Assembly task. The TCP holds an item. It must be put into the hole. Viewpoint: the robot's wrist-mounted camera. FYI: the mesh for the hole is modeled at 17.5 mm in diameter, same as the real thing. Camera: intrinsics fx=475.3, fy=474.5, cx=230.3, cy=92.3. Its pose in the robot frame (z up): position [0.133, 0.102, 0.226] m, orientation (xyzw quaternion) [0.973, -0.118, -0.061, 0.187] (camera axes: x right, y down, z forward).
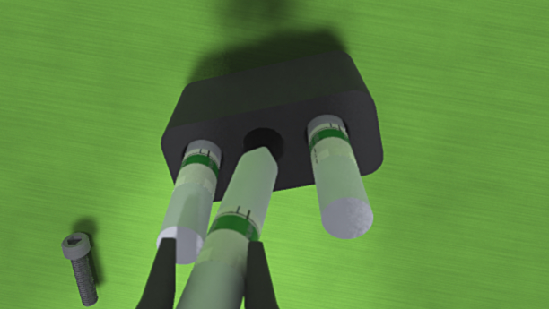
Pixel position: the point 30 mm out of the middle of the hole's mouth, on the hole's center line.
(262, 187)

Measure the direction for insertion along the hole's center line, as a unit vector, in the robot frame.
[0.00, 0.00, -1.00]

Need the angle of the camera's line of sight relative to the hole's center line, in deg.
29 deg

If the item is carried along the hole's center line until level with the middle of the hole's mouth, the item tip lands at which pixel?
(263, 147)

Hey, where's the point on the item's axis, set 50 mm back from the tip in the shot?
(237, 227)

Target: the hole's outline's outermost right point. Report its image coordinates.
(284, 147)

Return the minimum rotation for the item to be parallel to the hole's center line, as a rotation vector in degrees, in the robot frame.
[3, 9, 0]

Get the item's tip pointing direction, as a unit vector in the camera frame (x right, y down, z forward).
[0.23, -0.37, 0.90]

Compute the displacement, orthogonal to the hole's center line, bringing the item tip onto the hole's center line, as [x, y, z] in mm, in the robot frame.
[-0.2, 0.1, 0.0]

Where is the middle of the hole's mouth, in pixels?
(263, 147)

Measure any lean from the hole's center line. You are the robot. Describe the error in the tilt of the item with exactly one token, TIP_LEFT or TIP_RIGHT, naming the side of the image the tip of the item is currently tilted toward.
TIP_RIGHT

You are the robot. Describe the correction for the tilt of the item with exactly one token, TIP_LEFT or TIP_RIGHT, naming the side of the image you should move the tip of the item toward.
TIP_LEFT

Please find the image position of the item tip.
(263, 151)

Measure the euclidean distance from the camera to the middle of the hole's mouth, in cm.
19.8 cm

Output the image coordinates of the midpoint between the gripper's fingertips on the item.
(210, 268)

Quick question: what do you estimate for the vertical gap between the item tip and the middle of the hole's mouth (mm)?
3 mm
